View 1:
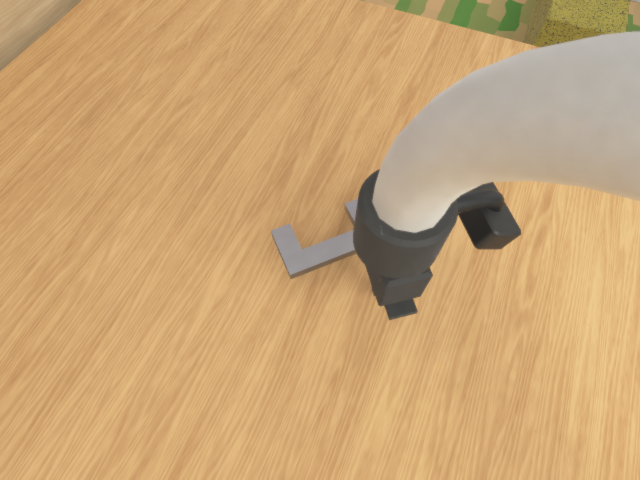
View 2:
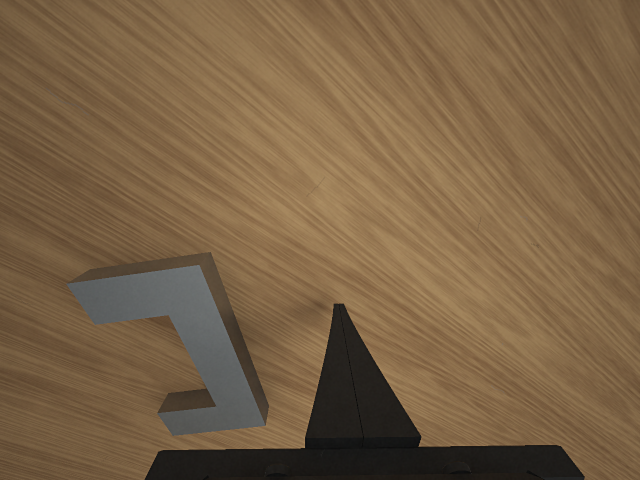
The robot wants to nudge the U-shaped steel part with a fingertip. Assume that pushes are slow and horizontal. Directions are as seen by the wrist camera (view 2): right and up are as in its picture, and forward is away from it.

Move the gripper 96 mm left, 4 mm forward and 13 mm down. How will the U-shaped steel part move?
It slides, and turns counterclockwise by about 40° (seen from above).

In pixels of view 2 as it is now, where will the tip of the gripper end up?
(129, 336)

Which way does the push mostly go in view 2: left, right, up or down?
left

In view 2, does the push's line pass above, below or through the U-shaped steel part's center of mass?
Above it

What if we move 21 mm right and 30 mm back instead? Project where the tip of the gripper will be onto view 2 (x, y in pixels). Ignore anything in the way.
(413, 339)
